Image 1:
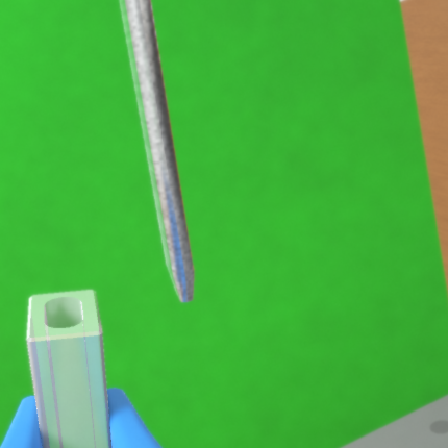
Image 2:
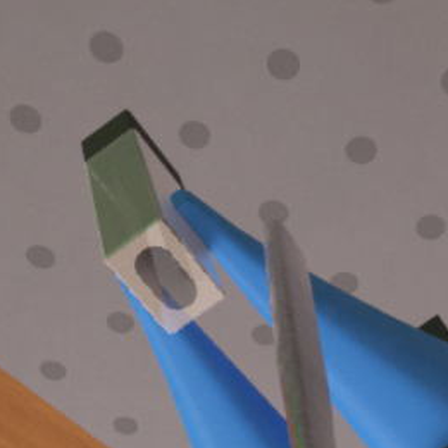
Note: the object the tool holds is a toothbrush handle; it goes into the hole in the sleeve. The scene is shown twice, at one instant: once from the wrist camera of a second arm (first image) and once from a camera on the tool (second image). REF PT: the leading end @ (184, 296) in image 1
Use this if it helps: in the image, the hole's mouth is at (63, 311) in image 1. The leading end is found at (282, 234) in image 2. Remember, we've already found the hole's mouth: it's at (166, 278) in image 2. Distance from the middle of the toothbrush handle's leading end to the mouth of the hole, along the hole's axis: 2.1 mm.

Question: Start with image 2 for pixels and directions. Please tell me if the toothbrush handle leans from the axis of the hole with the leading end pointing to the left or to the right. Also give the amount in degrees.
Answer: right, 9°
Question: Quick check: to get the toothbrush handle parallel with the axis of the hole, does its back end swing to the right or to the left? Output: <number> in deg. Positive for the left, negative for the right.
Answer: -9
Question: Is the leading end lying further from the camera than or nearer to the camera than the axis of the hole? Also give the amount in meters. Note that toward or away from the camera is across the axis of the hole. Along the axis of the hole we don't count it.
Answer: nearer, 0.0007 m
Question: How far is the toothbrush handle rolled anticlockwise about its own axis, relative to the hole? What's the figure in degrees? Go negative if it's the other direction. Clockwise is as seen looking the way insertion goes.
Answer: 0
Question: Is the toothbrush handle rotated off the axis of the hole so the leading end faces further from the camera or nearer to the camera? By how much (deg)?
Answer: further, 3°
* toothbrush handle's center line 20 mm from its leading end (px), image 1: (158, 140)
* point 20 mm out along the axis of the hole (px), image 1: (47, 164)
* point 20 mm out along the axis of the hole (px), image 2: (187, 350)
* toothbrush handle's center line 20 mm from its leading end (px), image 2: (292, 303)
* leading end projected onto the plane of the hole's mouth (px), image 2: (279, 227)
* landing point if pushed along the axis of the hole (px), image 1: (184, 310)
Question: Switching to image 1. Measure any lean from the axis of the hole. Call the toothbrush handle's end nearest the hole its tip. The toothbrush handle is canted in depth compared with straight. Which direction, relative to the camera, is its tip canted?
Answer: Toward the camera
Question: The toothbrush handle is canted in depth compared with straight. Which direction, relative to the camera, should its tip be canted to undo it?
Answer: Away from the camera
